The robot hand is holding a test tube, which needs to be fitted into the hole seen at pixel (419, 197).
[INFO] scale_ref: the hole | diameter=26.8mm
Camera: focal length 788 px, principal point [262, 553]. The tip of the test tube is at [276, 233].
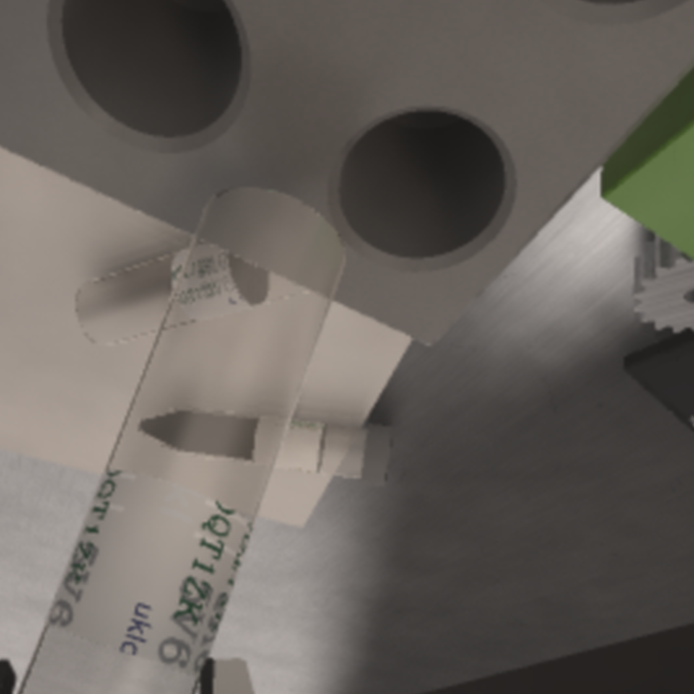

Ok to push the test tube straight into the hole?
Not yet. Tilt the test tube's back end 10 deg right and 19 deg towards the camera, pivoting on its tip. Shift the test tube 21 mm right and 1 mm away from the camera. Then guide it straight in.
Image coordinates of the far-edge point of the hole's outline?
[404, 263]
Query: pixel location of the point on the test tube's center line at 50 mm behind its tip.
[165, 537]
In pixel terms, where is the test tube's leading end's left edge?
[213, 214]
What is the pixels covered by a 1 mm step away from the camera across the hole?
5.6
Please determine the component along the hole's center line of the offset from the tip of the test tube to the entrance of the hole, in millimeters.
15 mm
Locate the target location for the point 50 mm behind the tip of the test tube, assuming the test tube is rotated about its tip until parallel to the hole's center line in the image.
[219, 505]
